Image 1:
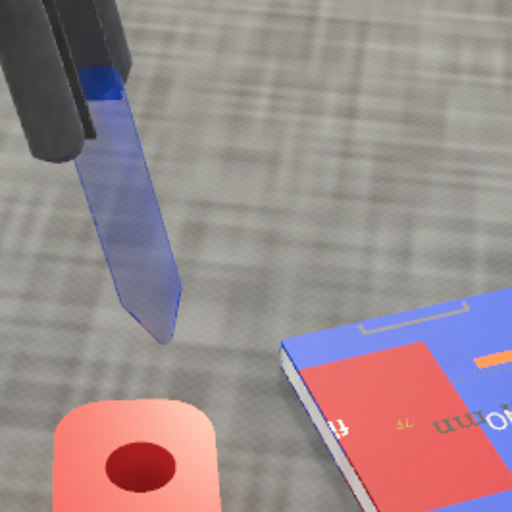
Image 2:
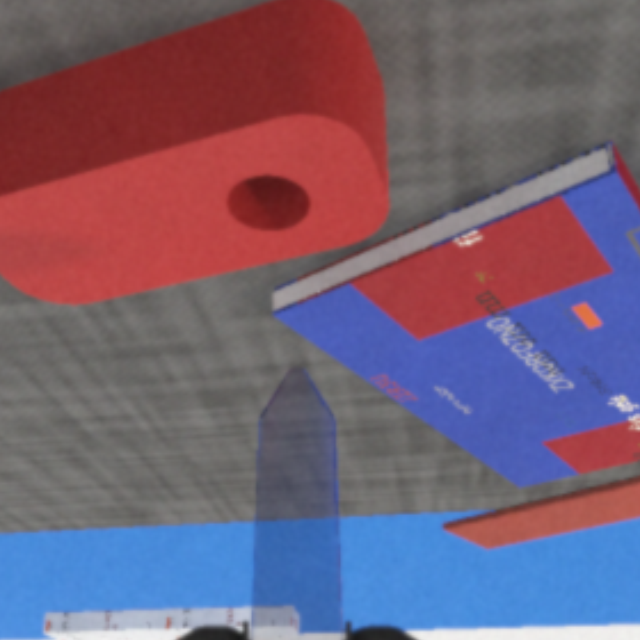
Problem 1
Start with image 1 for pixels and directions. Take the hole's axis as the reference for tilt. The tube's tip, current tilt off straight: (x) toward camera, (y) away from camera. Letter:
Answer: x
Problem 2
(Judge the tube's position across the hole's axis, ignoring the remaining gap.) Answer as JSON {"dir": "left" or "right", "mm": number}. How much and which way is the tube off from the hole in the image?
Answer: {"dir": "right", "mm": 4}
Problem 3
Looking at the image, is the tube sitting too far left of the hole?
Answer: No
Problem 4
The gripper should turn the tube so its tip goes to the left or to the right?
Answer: So the tip goes to the left.
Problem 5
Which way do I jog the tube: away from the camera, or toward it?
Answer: toward
